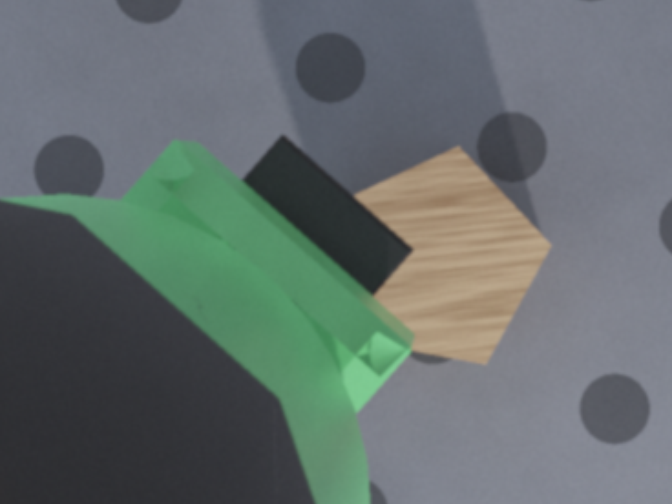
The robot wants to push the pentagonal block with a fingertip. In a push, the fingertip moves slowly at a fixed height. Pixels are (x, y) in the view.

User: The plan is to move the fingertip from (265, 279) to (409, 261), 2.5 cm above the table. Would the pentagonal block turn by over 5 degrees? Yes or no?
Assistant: No
